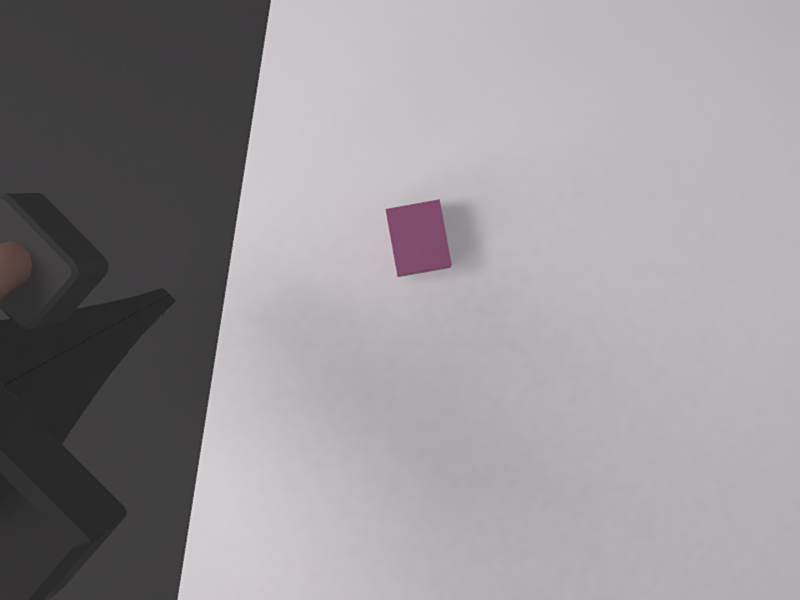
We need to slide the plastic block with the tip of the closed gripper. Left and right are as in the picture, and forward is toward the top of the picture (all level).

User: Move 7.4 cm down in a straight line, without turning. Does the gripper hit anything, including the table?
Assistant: Yes
